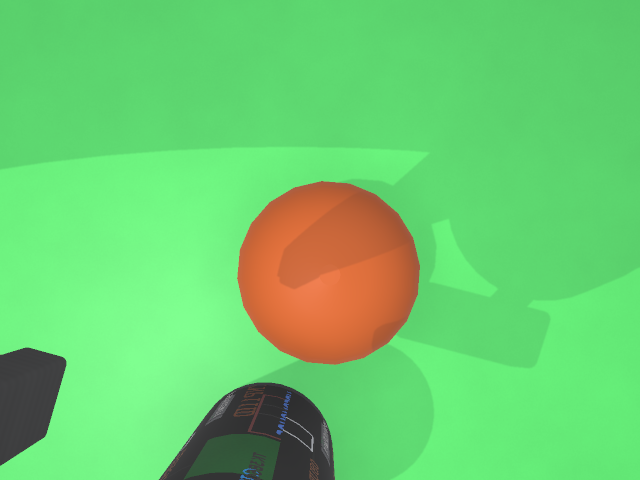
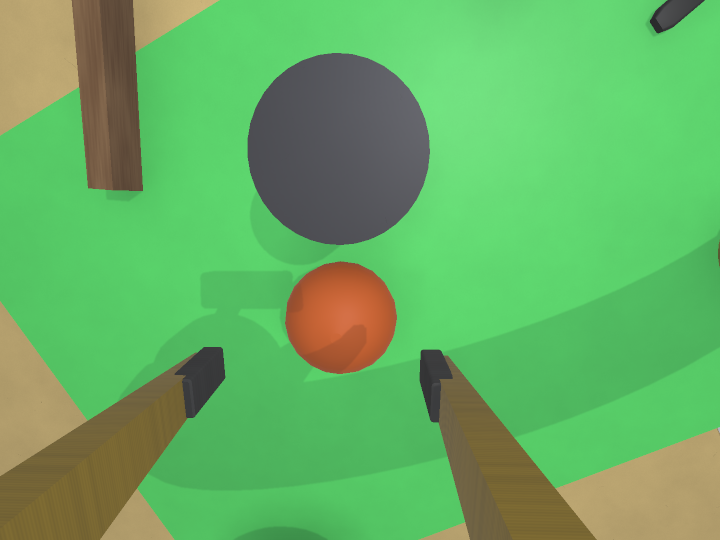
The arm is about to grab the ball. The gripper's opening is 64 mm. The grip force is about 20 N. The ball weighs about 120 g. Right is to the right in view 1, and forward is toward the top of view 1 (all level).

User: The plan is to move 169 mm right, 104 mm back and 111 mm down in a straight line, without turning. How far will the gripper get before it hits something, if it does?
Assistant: All the way
